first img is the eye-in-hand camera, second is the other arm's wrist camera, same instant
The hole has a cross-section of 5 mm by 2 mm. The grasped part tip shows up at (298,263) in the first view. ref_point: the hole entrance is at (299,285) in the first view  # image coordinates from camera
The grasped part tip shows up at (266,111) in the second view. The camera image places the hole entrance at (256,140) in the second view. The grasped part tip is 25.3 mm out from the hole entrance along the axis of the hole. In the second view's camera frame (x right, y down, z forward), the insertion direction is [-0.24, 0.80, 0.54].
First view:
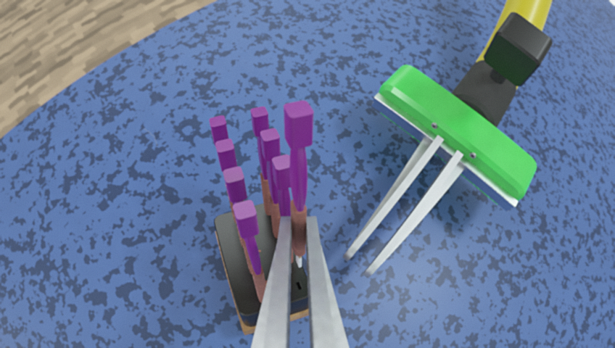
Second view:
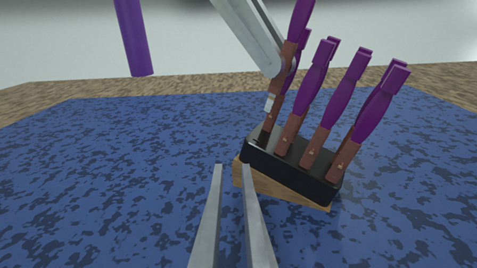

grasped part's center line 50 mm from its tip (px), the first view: (298,200)
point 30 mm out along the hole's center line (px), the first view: (298,259)
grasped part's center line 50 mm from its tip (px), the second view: (293,35)
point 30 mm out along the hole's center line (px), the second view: (268,105)
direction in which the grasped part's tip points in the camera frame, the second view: [-0.24, 0.80, 0.55]
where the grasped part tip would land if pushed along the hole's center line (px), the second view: (256,140)
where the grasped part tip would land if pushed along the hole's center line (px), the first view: (299,285)
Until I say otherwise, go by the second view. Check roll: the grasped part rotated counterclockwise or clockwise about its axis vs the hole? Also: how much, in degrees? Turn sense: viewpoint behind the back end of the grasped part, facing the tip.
Unclear from this view: probably between 19° clockwise and 13° counterclockwise. I'd look again from closer, or from another side.
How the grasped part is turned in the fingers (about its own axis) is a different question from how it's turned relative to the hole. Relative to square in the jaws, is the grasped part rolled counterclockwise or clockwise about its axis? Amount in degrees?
Hard to tell from this view: somewhere between 1° clockwise and 31° counterclockwise. A closer look or another angle would help.
